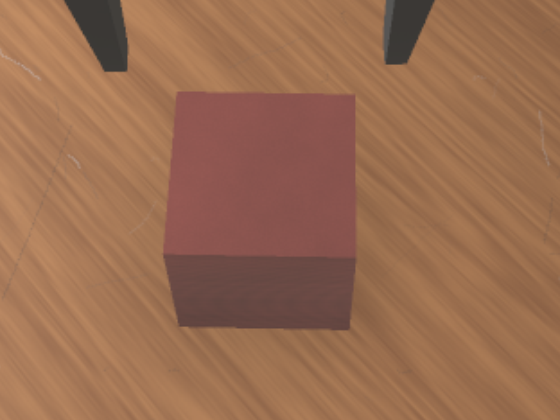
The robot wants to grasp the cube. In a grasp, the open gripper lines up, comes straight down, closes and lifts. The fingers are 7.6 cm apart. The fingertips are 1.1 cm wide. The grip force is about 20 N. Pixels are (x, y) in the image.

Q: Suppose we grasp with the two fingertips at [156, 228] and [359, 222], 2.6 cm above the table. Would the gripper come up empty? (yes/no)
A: no
